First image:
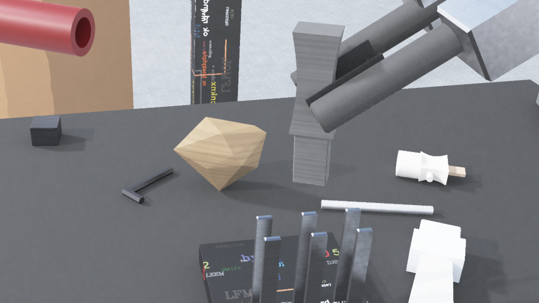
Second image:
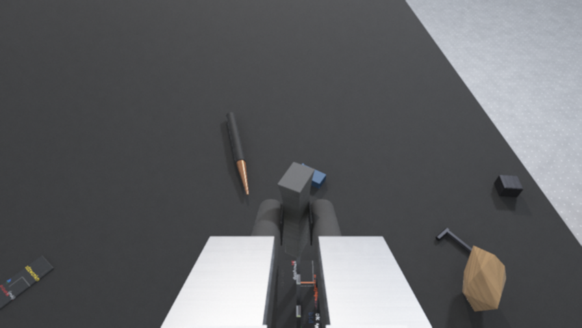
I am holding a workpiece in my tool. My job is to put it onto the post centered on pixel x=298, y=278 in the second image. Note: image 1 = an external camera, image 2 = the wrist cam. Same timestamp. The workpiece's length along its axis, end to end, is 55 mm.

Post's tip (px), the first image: (319, 233)
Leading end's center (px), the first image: (310, 178)
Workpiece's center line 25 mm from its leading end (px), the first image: (314, 114)
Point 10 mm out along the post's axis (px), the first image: (322, 210)
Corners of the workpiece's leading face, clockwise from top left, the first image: (296, 170), (328, 175), (325, 187), (292, 182)
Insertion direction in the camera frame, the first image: [-0.06, 0.87, 0.49]
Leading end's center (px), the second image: (296, 247)
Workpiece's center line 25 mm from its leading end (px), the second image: (296, 219)
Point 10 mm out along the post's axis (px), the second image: (298, 270)
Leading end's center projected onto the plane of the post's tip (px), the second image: (296, 268)
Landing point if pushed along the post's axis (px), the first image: (304, 236)
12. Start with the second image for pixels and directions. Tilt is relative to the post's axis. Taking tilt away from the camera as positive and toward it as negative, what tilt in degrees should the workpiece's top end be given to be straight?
-3°
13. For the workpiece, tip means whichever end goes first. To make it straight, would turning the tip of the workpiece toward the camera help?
No
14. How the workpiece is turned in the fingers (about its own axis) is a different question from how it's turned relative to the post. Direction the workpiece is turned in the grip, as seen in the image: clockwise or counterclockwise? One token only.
clockwise
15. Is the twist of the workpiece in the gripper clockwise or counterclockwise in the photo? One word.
clockwise
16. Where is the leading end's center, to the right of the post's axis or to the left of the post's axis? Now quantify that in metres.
0.001 m left
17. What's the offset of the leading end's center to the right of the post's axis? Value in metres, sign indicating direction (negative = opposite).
-0.001
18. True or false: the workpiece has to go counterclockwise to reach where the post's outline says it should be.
True.
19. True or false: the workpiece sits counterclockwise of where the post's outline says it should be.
False.
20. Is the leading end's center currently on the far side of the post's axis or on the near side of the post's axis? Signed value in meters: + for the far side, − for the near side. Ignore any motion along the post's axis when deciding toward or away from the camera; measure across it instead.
+0.006
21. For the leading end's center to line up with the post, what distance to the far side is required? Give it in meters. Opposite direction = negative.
-0.006
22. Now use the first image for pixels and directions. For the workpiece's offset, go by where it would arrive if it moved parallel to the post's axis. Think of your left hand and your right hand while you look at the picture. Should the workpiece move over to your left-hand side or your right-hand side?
It should move over to the right-hand side.
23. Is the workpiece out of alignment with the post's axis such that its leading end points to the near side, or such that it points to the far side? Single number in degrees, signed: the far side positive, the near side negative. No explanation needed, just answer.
+1
